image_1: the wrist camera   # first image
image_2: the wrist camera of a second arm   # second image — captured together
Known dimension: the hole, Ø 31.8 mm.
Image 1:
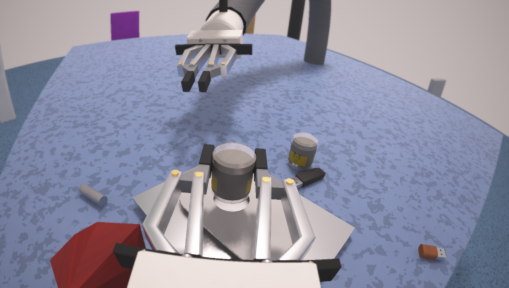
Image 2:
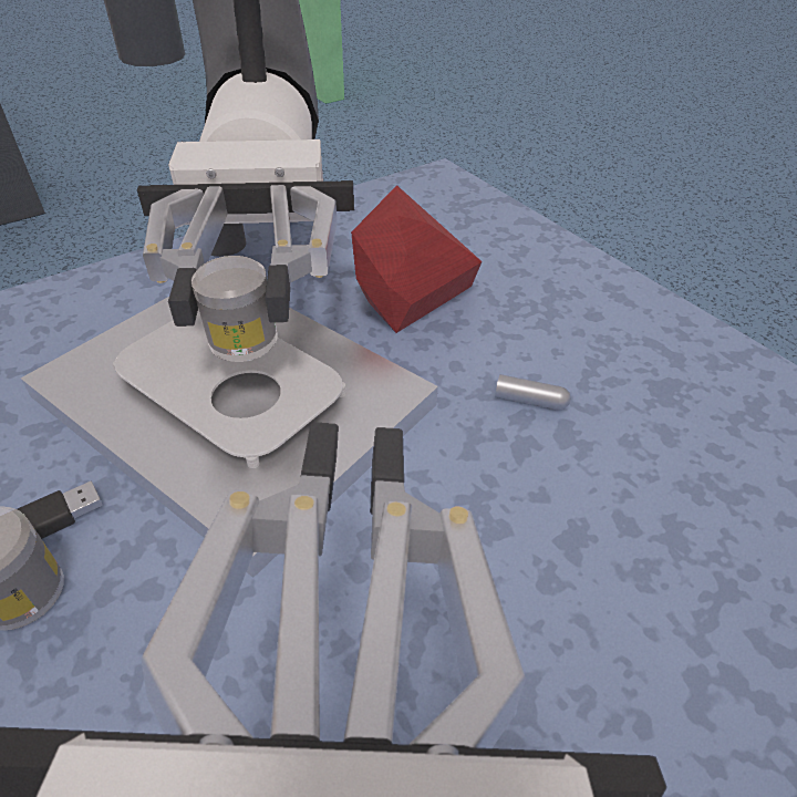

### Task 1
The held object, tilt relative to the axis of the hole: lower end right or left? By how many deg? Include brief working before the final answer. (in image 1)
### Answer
Lower end at [230, 191]
30 mm back along its center line: [233, 160]
If it were straight, that would be at [232, 160]
The difference has a component of 1.1 px right
At about 1.42 px/mm, that's 1.1 / 1.42 = 0.8 mm
Its upper end leans asin(0.8 / 30) = 2° that way, so its lower end points left
Answer: Left, 2°
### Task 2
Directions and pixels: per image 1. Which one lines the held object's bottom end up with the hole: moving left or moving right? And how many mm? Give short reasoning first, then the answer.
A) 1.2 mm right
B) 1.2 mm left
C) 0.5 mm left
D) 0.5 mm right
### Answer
Lower end at [230, 191], hole at [231, 197]
Gap along the axis ≈ 19.5 mm
Pushed straight in, it lands at [229, 208]
Its miss has a component of 1.4 px left
Scale that way ≈ 1.18 px/mm
Offset = 1.4 / 1.18 = 1.2 mm
Answer: A
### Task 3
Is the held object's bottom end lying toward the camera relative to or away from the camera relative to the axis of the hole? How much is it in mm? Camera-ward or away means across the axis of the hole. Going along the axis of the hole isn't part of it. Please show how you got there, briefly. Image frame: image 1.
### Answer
Image 1: lower end at [230, 191], hole at [231, 197]
Image 2: lower end at [244, 342], hole at [245, 393]
Let g be the gap along the axis, d the offset away from image 1's camera, and s the offset to the right in image 1
s ≈ -1.2 mm
In image 1 it looks 4.8 mm out along the axis: 0.71 g + 0.71 d = 4.8
In image 2 it looks 22.5 mm out along the axis: 0.73 g - 0.66 d + 0.15 s = 22.5
Solving: g = 19.5 mm, d = -12.8 mm
Answer: Toward, 12.8 mm
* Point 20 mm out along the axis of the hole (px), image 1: [232, 180]
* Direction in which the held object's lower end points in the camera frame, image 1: [-0.13, 0.85, 0.50]
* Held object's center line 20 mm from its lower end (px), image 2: [235, 306]
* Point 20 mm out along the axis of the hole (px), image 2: [238, 360]
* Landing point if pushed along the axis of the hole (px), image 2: [250, 374]
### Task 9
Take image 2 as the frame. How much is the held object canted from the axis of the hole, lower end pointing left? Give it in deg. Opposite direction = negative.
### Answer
-1
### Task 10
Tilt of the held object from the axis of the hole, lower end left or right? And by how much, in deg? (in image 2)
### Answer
Right, 1°
